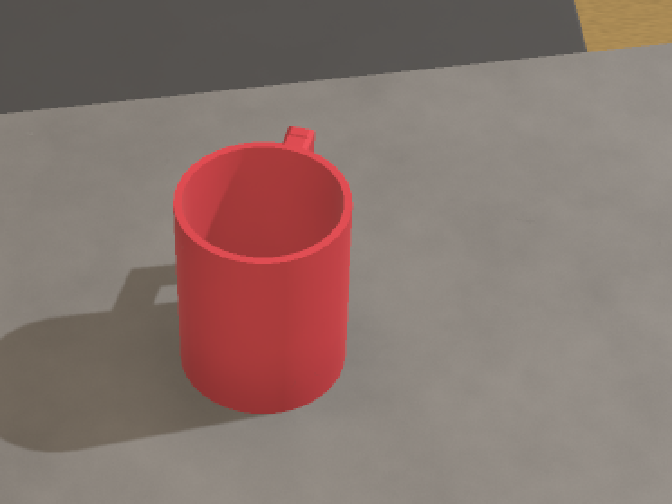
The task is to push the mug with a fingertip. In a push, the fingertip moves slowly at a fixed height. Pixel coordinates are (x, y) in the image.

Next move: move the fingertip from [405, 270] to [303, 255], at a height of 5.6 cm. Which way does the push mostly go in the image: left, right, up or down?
left

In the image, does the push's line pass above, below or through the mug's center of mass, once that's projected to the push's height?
Through it

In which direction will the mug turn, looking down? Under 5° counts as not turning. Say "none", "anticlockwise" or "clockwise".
none
